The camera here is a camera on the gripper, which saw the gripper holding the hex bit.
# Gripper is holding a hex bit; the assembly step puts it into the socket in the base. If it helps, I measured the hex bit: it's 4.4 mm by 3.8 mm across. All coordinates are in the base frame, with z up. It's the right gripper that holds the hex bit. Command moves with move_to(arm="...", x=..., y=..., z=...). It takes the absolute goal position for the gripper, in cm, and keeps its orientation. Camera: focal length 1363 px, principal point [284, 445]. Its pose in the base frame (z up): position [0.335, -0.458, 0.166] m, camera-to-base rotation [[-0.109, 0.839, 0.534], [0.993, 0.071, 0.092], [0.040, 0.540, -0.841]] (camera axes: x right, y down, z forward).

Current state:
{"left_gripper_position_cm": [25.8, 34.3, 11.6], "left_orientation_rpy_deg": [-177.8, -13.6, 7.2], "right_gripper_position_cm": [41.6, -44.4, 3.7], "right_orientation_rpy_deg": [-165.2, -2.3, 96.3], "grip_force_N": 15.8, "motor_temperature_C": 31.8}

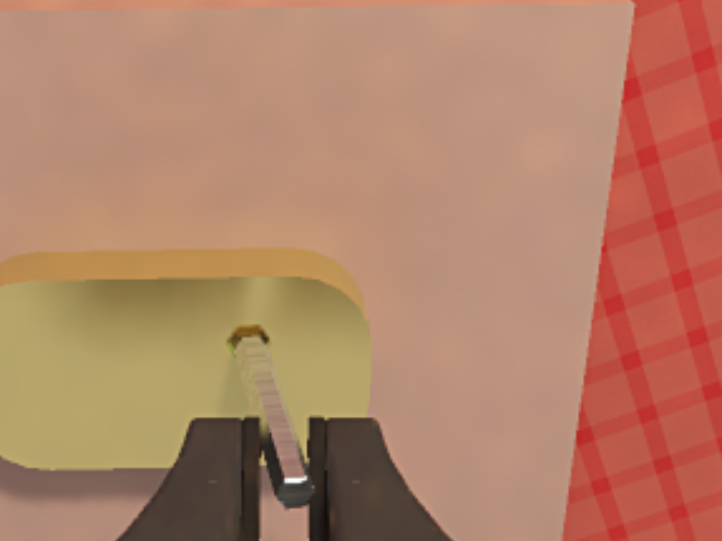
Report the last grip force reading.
15.8 N
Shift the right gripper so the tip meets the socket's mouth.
move_to(arm="right", x=41.6, y=-44.4, z=3.6)
